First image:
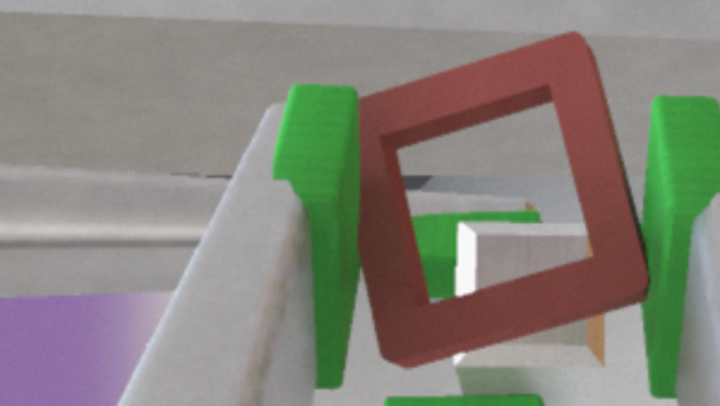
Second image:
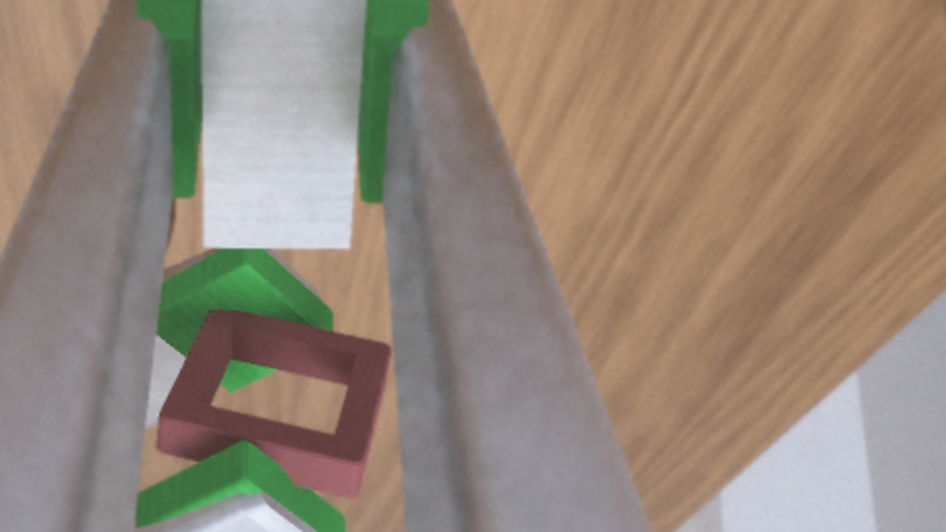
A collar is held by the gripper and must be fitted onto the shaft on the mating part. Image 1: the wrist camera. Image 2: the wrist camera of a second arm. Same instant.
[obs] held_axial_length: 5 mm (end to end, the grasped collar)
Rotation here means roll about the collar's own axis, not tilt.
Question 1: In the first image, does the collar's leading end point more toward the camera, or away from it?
Away
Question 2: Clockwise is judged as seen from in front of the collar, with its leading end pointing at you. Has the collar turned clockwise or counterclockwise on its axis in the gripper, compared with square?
Clockwise
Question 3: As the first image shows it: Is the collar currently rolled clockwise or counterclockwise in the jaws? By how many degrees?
15.2° counterclockwise
